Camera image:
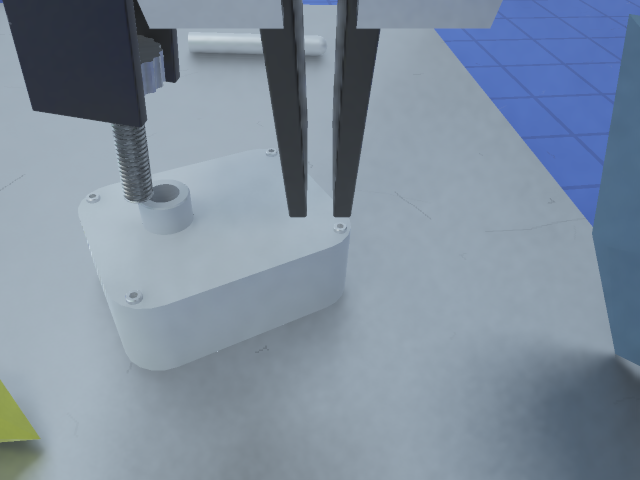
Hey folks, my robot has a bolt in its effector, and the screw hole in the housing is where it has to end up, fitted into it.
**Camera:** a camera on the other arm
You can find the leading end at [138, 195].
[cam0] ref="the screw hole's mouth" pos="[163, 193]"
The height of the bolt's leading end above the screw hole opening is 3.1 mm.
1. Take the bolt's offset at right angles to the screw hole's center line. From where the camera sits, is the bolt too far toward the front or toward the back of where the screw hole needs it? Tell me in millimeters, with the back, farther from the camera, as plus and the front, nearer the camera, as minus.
-3.6 mm

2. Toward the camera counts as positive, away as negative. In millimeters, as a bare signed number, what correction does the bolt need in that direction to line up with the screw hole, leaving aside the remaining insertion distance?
-3.6

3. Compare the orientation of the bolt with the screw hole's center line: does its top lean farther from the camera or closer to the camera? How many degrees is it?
Closer, 2°

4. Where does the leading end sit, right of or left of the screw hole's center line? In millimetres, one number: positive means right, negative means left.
-6.5

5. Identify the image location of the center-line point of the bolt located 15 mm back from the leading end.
[131, 147]

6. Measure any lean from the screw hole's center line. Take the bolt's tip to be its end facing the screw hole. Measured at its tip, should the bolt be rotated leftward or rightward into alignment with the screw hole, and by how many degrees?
Rightward, 3°

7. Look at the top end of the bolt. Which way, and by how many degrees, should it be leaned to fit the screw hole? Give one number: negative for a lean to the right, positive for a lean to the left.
+3°

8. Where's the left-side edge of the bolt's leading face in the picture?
[123, 197]

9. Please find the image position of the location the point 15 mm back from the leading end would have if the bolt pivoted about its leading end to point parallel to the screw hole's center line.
[127, 146]

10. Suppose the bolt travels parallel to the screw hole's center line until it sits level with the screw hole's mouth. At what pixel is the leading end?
[140, 204]

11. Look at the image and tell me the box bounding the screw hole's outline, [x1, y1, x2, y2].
[147, 184, 179, 202]

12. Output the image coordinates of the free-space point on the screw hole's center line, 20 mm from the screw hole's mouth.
[151, 129]

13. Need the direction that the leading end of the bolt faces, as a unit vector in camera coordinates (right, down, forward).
[-0.11, 0.74, 0.66]
